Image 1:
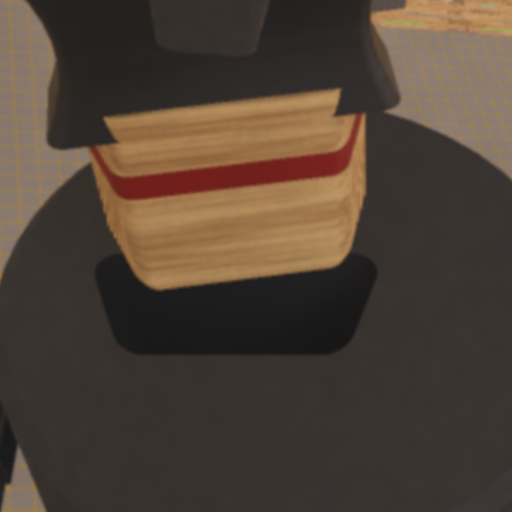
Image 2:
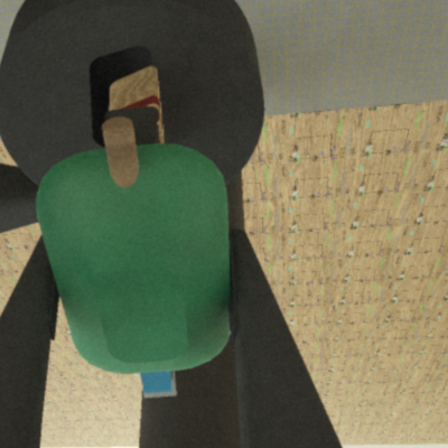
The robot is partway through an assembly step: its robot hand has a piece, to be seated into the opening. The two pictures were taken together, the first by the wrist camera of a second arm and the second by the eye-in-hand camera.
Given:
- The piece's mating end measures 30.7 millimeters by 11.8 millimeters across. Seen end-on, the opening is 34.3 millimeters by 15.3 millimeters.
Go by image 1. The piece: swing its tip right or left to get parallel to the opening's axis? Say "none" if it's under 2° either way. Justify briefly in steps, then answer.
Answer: Tip at x=241, y=243
20 mm back along its center line: x=223, y=107
If it were straight, that would be at x=233, y=112
The difference has a component of 10.2 px left
At about 9.82 px/mm, that's 10.2 / 9.82 = 1.0 mm
Its tail end leans asin(1.0 / 20) = 3° that way, so its tip points right
Answer: left
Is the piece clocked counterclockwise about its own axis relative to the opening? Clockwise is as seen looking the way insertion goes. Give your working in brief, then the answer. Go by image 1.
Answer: Across its tip, its midline runs from x=120, y=258 to x=361, y=227
Matched to the opening, that would run from x=120, y=247 to x=362, y=238
So it's rolled about 7° counterclockwise
Answer: yes
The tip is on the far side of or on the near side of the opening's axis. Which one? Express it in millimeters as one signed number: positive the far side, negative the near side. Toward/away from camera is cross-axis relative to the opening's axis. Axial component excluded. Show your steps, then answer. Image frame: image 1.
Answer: Image 1: tip at x=241, y=243, opening at x=234, y=302
Image 2: tip at x=138, y=119, opening at x=120, y=104
Let g be the gap along the axis, d the offset away from image 1's camera, and s the offset to the right in image 1
s ≈ 1.2 mm
In image 1 it looks 6.8 mm out along the axis: 0.62 g + 0.79 d - 0.01 s = 6.8
In image 2 it looks 4.9 mm across the axis (right is positive): 0.99 d + 0.15 s = 4.9
Solving: g = 4.9 mm, d = 4.8 mm
Answer: 4.8
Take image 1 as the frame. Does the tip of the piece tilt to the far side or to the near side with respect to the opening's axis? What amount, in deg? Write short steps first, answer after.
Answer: Tip at x=241, y=243
20 mm back along its center line: x=223, y=107
If it were straight, that would be at x=233, y=112
The difference has a component of 5.9 px to the far side
At about 6.67 px/mm, that's 5.9 / 6.67 = 0.9 mm
Its tail end leans asin(0.9 / 20) = 3° that way, so its tip points to the near side
Answer: near side, 3°
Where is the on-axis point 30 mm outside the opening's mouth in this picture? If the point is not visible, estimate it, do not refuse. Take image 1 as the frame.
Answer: x=221, y=107
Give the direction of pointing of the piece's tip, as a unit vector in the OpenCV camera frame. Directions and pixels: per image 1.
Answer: [0.06, 0.62, 0.78]
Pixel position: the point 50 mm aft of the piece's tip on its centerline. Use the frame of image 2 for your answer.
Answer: x=141, y=259
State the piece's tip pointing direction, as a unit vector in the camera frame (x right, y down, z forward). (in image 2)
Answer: [-0.02, -0.69, 0.72]
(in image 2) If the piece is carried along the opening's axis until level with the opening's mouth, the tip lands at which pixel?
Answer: x=139, y=107
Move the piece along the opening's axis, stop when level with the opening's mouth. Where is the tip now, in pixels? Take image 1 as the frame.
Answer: x=242, y=270
